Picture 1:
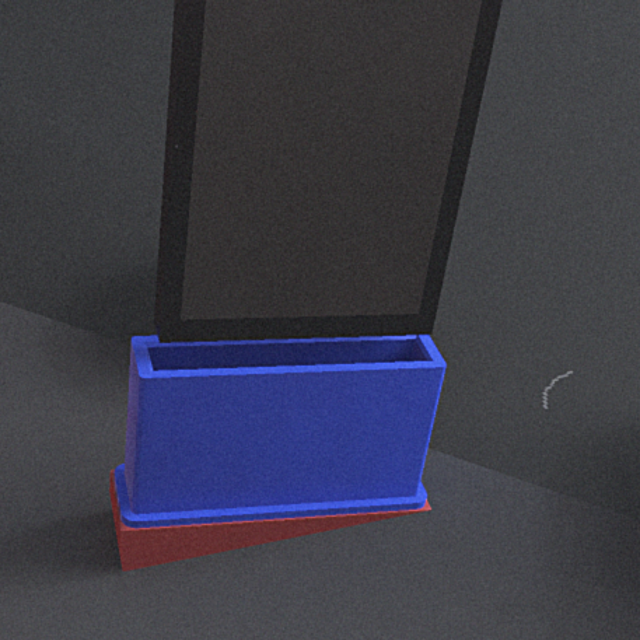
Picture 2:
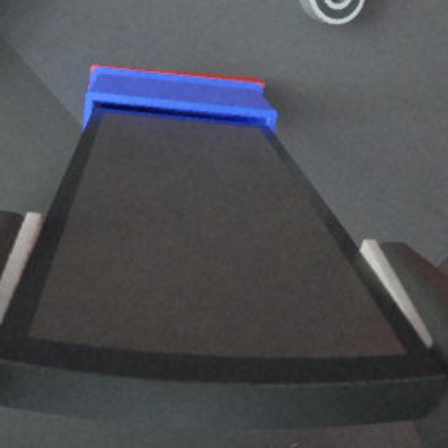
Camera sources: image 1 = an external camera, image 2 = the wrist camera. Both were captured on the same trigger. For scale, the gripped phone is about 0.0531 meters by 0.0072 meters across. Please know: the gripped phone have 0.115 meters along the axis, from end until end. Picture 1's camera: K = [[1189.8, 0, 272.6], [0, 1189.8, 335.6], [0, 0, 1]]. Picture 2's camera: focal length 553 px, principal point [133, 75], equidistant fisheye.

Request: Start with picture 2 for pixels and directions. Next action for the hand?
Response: It's lined up and straight, so push it straight in.
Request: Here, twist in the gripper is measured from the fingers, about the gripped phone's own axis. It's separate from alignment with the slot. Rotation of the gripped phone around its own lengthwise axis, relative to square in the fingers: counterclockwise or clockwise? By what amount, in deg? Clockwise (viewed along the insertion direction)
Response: 0.0°
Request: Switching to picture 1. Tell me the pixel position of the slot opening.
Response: [290, 351]
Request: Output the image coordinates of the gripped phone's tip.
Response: [294, 328]
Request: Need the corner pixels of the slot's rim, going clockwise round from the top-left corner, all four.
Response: [147, 344], [415, 336], [429, 359], [153, 368]
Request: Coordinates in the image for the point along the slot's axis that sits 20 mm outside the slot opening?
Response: [302, 261]
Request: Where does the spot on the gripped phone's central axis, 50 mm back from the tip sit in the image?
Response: [329, 78]
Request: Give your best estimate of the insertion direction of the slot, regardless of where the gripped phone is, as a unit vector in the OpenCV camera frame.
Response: [-0.11, 0.84, 0.53]
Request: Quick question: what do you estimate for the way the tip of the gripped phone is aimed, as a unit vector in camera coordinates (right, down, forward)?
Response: [-0.11, 0.84, 0.53]
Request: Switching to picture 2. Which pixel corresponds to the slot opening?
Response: [180, 123]
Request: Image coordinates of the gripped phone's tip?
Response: [180, 128]
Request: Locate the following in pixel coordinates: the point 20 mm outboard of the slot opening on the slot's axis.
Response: [184, 142]
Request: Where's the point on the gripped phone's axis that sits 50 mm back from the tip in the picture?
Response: [191, 191]
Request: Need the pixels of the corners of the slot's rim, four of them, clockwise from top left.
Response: [94, 101], [267, 119], [263, 144], [92, 127]
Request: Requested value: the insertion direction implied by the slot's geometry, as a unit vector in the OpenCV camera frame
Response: [0.03, -0.18, 0.98]
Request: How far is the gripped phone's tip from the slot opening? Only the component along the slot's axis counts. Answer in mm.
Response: 5.2 mm
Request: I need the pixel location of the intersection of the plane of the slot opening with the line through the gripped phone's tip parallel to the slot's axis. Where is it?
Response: [179, 123]
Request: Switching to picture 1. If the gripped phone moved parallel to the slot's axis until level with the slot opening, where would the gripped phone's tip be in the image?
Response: [291, 351]
